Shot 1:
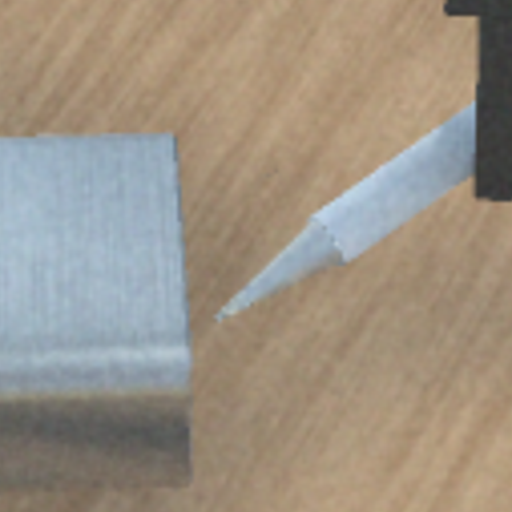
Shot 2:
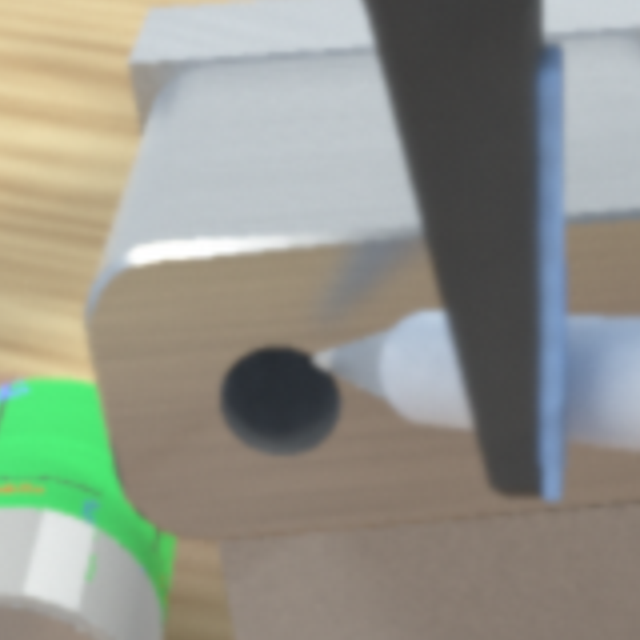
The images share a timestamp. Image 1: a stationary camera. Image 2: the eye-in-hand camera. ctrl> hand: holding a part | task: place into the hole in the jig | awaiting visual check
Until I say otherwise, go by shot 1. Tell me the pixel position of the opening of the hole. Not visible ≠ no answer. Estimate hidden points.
(188, 368)
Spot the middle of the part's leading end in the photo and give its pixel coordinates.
(217, 319)
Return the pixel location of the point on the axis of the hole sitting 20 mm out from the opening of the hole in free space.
(348, 362)
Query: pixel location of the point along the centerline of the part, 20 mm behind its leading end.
(344, 229)
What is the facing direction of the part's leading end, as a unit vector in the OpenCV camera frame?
[-0.80, 0.59, -0.15]
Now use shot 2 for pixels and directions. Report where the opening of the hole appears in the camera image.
(280, 401)
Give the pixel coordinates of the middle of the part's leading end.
(317, 359)
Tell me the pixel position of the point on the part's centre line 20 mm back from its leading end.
(451, 370)
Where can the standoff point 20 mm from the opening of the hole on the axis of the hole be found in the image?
(265, 526)
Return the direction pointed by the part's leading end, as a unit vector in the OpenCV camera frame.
[-0.57, -0.17, 0.80]
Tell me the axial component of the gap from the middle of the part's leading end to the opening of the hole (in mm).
4 mm
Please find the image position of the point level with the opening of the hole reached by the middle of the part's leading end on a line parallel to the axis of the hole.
(319, 339)
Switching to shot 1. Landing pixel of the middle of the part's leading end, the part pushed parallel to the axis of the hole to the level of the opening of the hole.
(187, 320)
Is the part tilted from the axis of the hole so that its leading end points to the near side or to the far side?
Near side
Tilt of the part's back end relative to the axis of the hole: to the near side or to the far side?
Far side
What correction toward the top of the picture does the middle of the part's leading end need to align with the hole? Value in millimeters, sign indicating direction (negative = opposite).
-6
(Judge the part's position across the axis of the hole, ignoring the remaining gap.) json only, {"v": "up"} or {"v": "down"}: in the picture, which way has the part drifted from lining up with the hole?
{"v": "up"}
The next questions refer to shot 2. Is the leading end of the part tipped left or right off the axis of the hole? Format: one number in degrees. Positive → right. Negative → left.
-25
